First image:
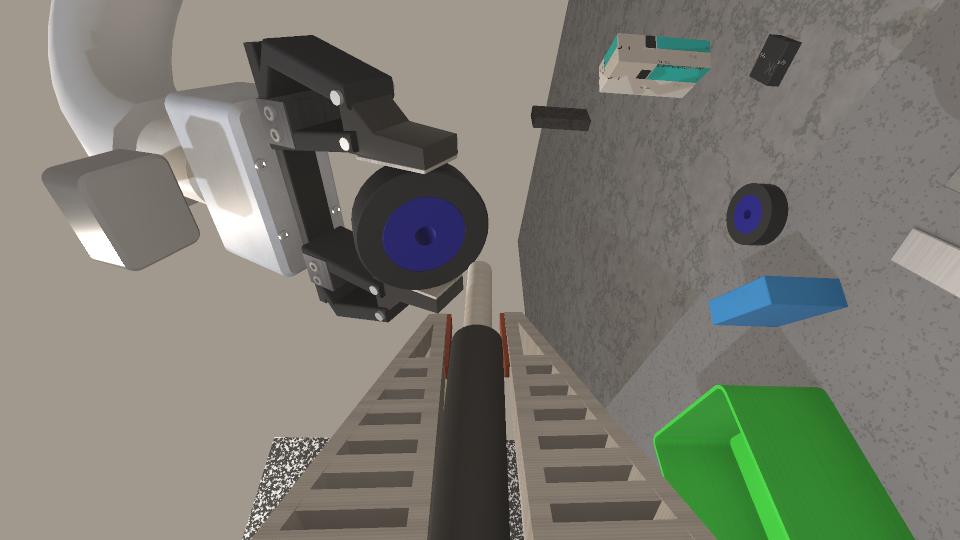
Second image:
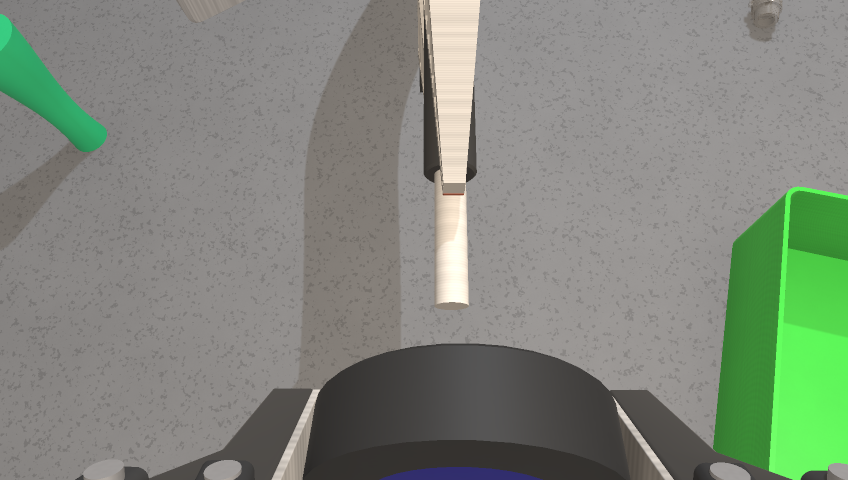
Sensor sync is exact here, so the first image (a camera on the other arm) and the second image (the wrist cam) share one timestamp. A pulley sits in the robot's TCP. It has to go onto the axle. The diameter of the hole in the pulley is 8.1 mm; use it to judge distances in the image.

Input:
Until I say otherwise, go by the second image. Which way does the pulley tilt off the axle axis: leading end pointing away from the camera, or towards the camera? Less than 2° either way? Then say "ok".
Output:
away

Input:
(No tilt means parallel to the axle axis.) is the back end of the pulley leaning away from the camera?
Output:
no

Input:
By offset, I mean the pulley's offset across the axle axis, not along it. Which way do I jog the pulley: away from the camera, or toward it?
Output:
away

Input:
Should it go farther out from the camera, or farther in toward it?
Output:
Farther out from the camera, 20.9 mm.

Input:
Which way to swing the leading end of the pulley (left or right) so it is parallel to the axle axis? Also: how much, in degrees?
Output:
0.7° left
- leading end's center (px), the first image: (425, 236)
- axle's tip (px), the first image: (479, 270)
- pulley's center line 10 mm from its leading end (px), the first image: (419, 223)
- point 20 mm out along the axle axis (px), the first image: (481, 240)
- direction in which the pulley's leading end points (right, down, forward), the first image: [0.33, 0.55, -0.77]
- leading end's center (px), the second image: (463, 415)
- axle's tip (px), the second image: (451, 306)
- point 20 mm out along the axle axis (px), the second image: (452, 398)
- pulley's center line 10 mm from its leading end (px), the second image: (463, 474)
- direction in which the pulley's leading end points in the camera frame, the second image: [0.04, -0.76, 0.65]
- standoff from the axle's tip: 24.4 mm
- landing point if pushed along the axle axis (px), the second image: (460, 280)
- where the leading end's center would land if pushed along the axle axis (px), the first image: (415, 272)

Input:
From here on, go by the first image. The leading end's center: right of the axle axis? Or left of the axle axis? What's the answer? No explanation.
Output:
left

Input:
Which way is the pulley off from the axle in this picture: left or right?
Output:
left
